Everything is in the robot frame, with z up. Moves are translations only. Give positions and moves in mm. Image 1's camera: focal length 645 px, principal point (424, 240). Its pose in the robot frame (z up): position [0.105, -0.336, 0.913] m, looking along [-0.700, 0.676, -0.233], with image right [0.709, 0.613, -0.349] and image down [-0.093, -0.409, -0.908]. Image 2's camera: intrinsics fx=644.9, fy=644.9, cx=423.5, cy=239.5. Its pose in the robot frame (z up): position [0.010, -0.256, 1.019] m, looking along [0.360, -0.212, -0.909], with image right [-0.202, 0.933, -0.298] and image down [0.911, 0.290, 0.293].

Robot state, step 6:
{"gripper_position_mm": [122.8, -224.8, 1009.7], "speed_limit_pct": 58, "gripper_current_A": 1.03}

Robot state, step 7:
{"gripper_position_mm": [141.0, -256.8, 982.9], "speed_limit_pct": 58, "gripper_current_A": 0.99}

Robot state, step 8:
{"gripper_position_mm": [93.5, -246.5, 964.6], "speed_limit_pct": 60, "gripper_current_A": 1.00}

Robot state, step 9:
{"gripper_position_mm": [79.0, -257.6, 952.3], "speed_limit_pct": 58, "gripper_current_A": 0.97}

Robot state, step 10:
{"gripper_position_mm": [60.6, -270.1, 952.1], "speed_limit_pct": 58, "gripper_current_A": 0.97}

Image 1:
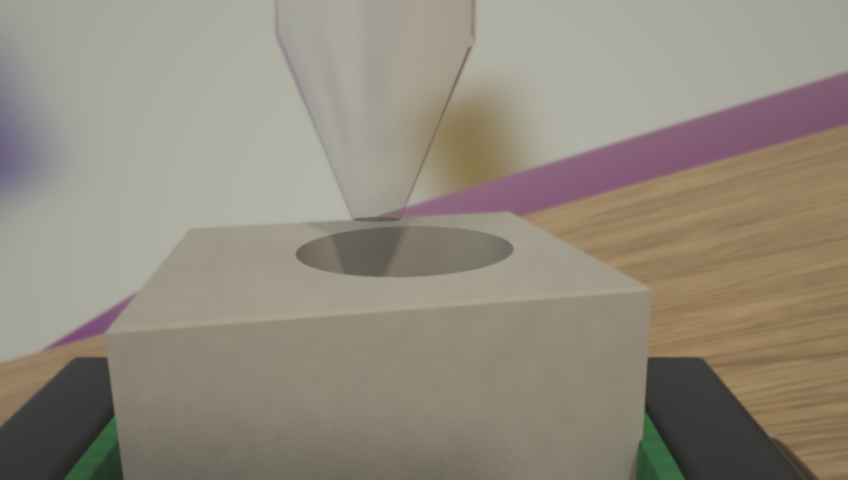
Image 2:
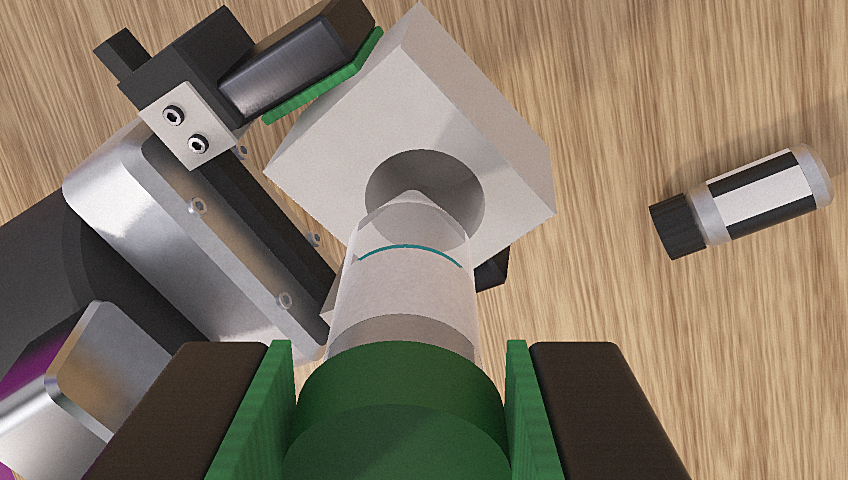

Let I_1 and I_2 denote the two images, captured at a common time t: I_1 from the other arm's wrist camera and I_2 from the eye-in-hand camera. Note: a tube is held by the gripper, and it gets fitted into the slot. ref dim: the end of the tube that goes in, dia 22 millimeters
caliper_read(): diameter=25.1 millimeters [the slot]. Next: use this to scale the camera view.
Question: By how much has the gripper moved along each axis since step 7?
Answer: [-80.4, -13.3, -30.8]

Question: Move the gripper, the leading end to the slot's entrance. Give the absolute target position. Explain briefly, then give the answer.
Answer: Now at [60.6, -270.1, 952.1]
Move by [1.2, 1.5, -4.4]
x: 60.6 + 1.2 = 61.8
y: -270.1 + 1.5 = -268.6
z: 952.1 - 4.4 = 947.7
=> [61.8, -268.6, 947.7]
